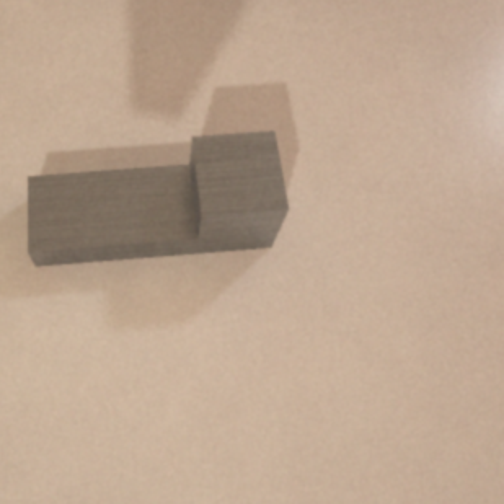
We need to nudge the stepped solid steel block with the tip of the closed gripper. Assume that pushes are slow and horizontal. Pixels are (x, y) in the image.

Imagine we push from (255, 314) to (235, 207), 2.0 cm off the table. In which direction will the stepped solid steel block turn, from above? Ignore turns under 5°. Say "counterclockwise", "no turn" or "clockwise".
counterclockwise
